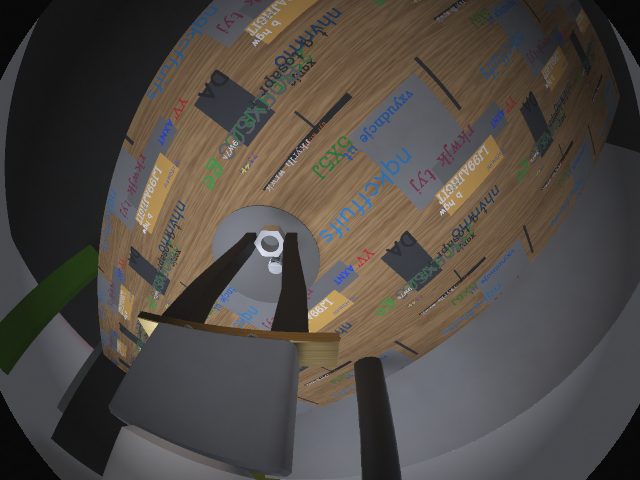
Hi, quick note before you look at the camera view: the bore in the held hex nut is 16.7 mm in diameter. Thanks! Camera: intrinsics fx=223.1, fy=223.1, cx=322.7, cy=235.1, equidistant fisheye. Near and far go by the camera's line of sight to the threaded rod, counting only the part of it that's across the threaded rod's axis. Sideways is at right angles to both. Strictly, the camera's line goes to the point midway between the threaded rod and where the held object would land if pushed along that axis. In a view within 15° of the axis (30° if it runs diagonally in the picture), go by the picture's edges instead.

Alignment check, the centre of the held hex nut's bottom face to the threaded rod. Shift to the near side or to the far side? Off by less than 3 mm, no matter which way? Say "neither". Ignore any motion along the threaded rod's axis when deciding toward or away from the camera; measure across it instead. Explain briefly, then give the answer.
Leading end at (271,237), threaded rod at (275,268)
Gap along the axis ≈ 2.7 mm
Pushed straight on, it lands at (272,236)
Its miss has a component of 28.4 px to the near side
Scale that way ≈ 0.86 px/mm
Offset = 28.4 / 0.86 = 33.0 mm
=> far side
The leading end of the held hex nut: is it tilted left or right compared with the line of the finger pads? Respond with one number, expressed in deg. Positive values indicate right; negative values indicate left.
-5
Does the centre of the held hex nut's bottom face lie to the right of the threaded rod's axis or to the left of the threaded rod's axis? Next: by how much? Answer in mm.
left, 14.4 mm
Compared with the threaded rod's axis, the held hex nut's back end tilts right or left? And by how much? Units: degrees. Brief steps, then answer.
Leading end at (271,237)
10 mm back along its center line: (270,242)
If it were straight, that would be at (269,242)
The difference has a component of 0.8 px right
At about 1.1 px/mm, that's 0.8 / 1.1 = 0.7 mm
Its back end leans asin(0.7 / 10) = 4° that way, so its leading end points left
=> right, 4°
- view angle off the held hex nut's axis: 26°
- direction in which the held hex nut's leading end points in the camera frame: [-0.08, -0.41, 0.91]
